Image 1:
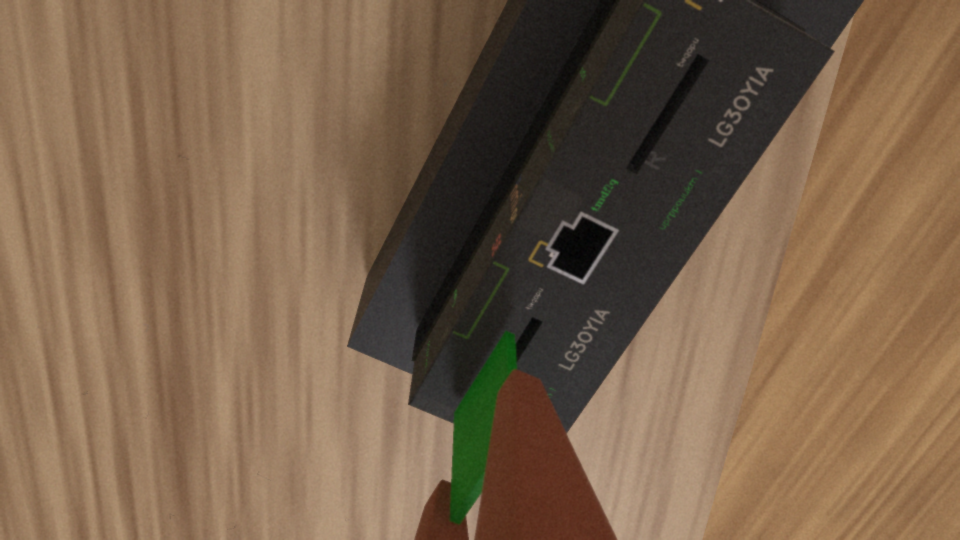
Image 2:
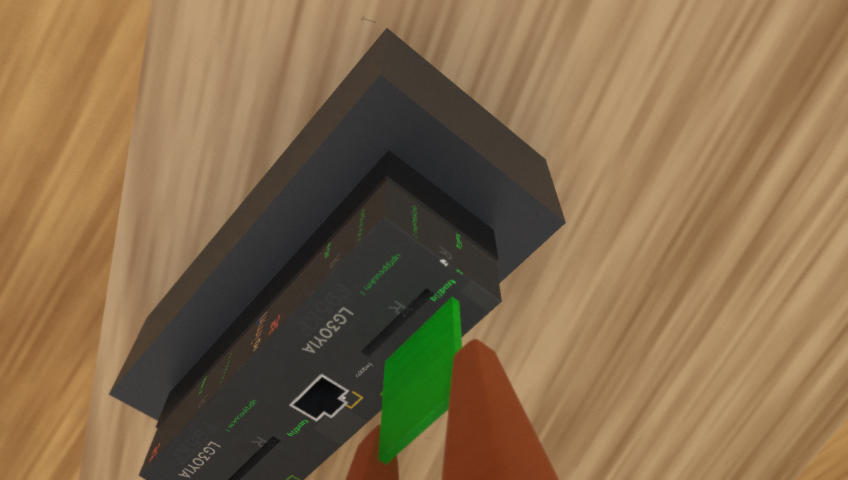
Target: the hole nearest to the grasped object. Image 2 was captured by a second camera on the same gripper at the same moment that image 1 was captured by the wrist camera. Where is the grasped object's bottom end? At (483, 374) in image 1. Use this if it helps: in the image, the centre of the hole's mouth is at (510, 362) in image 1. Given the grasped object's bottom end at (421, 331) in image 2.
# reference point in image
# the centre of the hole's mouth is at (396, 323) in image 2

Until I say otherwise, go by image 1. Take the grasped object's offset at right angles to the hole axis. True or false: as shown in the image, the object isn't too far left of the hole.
False
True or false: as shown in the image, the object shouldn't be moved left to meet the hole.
True
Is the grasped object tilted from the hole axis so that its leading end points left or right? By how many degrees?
Left, 1°
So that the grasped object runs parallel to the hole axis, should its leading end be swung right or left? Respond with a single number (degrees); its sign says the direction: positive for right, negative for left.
1
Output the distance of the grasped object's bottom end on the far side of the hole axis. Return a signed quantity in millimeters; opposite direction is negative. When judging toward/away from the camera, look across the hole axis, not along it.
0.9
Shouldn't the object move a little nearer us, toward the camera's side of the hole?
Yes
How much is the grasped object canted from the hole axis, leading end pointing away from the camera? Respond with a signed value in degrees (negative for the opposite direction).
-2
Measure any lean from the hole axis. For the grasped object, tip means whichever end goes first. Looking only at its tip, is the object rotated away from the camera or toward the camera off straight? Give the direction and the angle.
Toward the camera, 2°
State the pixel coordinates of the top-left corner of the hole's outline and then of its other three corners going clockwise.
(532, 316), (543, 321), (489, 406), (478, 402)
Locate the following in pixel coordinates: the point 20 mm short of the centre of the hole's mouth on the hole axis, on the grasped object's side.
(512, 420)
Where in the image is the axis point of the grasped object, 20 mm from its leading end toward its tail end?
(483, 436)
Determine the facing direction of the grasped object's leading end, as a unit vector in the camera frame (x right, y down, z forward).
[0.00, -0.49, 0.87]
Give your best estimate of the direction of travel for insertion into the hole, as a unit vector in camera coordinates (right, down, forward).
[0.01, -0.46, 0.89]
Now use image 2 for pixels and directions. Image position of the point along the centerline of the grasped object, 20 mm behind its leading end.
(420, 388)
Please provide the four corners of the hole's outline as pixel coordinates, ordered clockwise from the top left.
(360, 351), (426, 288), (434, 293), (368, 357)
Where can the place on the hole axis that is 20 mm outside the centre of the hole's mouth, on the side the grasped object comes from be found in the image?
(394, 381)
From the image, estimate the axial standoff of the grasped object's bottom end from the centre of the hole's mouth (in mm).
2.7 mm
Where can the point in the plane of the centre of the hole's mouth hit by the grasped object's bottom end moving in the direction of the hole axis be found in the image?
(421, 324)
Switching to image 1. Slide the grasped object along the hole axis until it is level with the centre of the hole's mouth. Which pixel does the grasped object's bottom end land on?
(483, 366)
